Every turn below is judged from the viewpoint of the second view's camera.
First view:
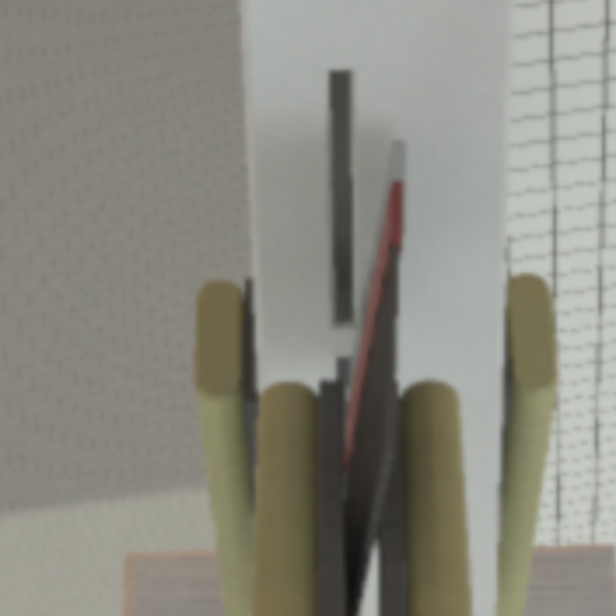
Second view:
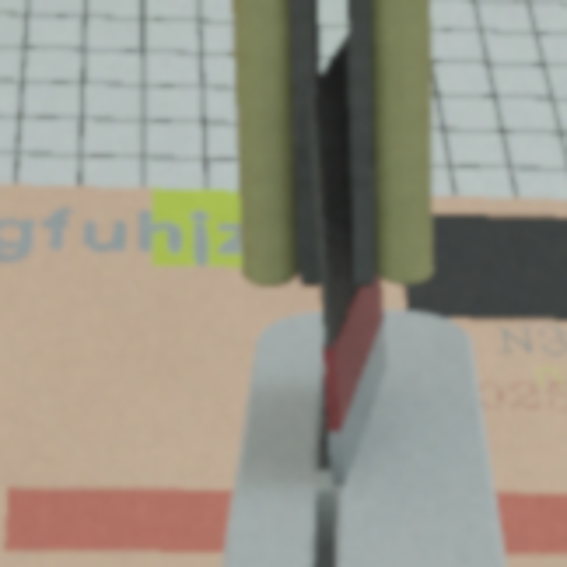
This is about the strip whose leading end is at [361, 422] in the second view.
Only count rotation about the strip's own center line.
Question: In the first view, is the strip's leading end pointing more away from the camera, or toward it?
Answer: Away
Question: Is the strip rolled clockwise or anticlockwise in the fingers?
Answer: Clockwise
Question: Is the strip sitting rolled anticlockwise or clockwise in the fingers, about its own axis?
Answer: Clockwise
